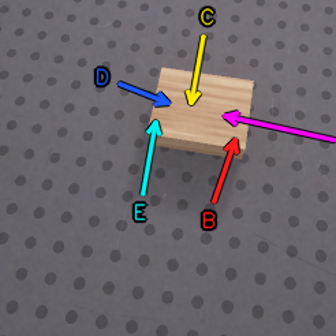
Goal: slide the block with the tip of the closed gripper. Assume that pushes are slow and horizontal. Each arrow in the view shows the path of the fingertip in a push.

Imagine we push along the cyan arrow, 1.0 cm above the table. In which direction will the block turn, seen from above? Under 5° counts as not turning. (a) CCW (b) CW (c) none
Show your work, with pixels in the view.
The push goes from [142, 194] to [155, 122].
In the view, it goes mostly up.
The center of mass is at [201, 113].
The push's line passes left of the center of mass.
Pushing up, left of the center of mass, turns it clockwise.
Answer: b
